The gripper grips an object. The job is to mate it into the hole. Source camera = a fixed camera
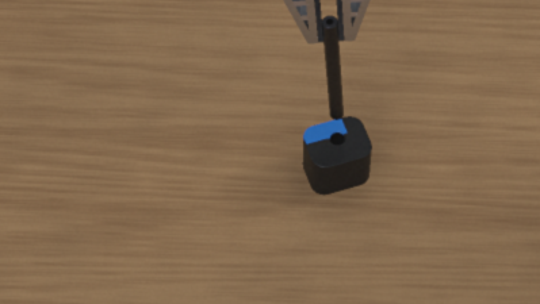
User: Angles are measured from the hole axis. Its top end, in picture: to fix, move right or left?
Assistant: right
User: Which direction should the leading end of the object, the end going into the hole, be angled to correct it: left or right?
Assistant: left
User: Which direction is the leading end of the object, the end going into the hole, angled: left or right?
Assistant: right
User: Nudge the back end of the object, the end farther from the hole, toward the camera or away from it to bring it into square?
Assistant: Away from it
